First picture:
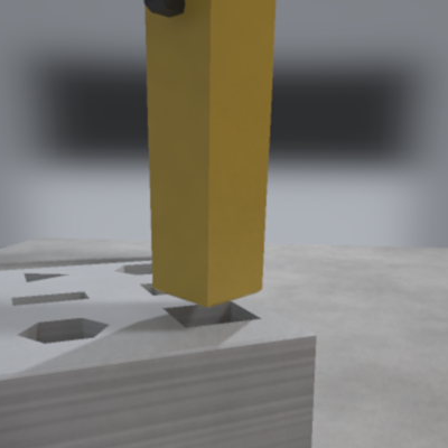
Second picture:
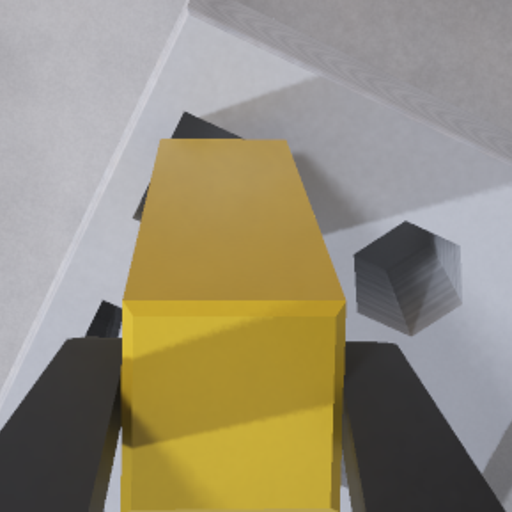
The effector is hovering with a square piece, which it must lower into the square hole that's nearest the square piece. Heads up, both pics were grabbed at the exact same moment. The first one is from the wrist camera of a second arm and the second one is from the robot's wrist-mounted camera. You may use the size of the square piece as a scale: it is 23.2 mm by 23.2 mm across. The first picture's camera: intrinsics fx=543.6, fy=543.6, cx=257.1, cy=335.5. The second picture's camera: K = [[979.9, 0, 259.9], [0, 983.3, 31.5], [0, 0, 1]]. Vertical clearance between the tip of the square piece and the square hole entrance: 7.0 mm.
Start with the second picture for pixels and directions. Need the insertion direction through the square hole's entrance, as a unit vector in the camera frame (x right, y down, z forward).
[-0.03, -0.16, 0.99]

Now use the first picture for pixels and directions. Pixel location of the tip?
(207, 292)

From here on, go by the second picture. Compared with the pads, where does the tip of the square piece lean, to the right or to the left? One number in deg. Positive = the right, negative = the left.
-2

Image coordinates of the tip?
(222, 198)

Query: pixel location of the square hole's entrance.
(213, 190)

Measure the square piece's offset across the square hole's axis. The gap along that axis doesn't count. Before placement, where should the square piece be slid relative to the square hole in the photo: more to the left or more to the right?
It should be slid more to the left.

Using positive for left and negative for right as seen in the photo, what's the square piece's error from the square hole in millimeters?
-1.7 mm

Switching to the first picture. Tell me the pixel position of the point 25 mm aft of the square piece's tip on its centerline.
(208, 207)

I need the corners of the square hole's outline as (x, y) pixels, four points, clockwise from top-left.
(162, 308), (231, 301), (262, 318), (185, 328)

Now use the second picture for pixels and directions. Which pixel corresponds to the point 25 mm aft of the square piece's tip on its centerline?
(224, 240)

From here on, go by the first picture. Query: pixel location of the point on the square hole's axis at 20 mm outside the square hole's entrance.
(209, 248)

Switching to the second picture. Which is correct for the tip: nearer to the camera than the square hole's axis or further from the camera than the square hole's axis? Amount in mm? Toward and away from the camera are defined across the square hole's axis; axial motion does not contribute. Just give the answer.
Nearer, 0.8 mm

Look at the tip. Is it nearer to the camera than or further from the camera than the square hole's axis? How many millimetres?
Nearer, 0.8 mm

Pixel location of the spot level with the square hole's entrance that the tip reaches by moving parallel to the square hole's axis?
(222, 186)

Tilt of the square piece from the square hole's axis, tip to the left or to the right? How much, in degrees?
Left, 1 degree

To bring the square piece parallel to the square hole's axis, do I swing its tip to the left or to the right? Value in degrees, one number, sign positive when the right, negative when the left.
1

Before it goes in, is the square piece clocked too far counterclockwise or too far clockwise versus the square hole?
counterclockwise

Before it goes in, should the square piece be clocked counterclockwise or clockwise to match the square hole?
clockwise

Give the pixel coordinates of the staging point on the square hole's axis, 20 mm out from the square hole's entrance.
(211, 227)

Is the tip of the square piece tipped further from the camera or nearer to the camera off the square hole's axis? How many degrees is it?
Further, 4 degrees

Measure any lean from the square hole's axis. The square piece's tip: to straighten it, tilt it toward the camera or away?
Toward, by 4°.

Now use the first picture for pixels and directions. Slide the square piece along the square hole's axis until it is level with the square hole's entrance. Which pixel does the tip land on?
(208, 314)

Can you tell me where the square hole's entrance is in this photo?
(210, 313)

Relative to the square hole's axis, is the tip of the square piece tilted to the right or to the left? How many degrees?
Left, 2 degrees

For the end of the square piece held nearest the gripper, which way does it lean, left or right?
right
